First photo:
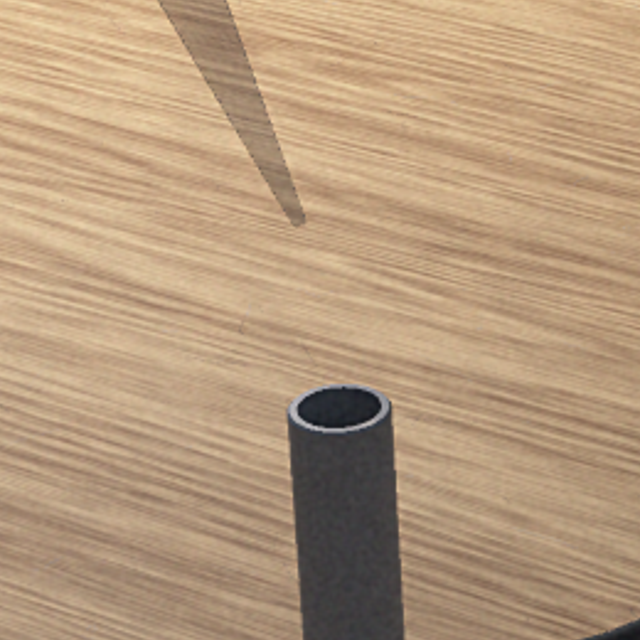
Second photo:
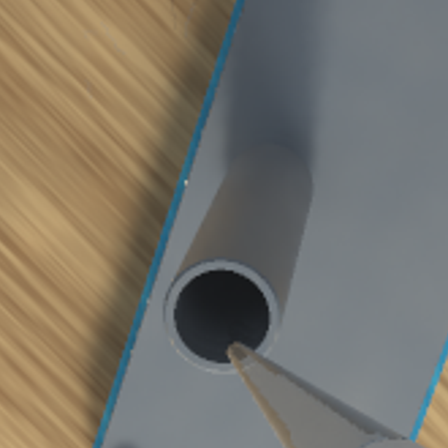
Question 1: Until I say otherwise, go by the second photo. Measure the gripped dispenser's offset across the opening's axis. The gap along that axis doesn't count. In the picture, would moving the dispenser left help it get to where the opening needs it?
Yes
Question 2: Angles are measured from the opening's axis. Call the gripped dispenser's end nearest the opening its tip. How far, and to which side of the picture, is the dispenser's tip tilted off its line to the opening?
19° to the left
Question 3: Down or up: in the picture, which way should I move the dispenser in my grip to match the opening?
down
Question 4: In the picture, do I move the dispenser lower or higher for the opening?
Move it lower in the picture.
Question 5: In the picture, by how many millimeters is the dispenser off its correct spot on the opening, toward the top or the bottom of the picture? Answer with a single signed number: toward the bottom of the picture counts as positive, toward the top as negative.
-4 mm
